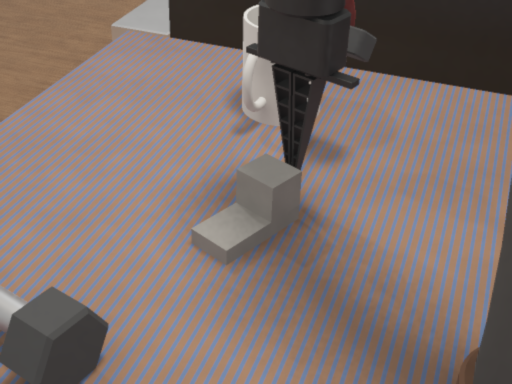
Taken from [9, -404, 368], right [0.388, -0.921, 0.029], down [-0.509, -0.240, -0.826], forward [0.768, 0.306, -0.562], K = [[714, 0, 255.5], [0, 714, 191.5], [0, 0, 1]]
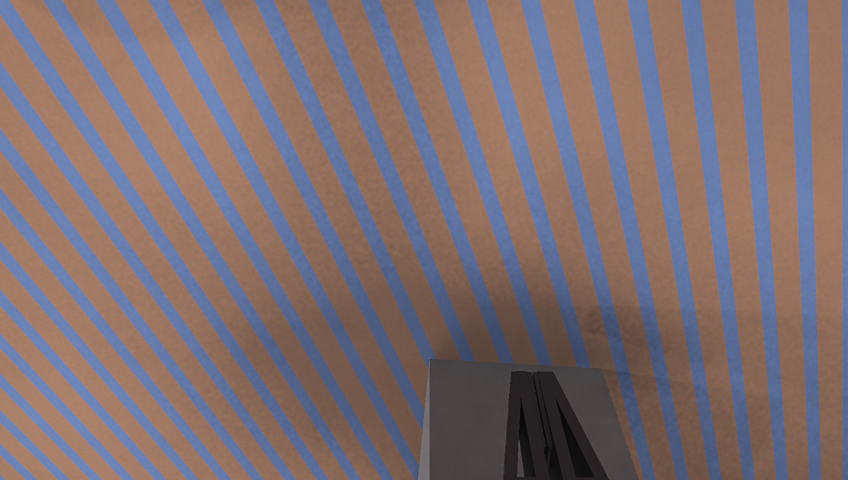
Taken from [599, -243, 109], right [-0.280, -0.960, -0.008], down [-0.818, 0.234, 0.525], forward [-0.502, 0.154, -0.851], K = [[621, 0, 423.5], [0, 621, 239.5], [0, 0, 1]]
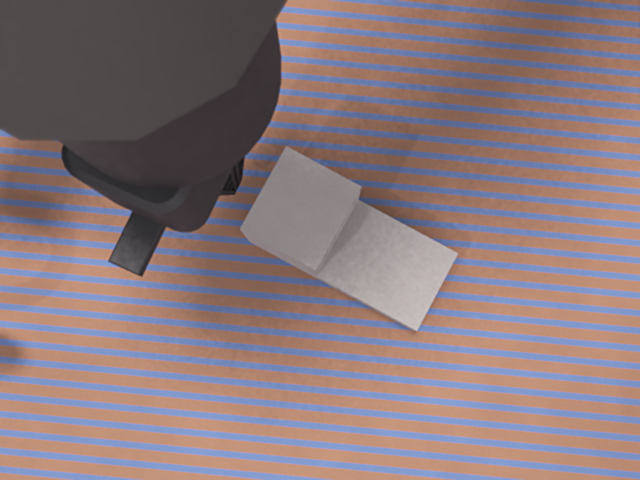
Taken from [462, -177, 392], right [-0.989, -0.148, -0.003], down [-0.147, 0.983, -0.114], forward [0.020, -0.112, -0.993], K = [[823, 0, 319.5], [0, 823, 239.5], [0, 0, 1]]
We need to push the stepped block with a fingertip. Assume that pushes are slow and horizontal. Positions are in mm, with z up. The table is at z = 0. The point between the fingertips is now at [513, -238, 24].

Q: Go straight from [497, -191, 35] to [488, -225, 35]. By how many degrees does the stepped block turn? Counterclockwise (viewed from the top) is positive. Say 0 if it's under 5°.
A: -19
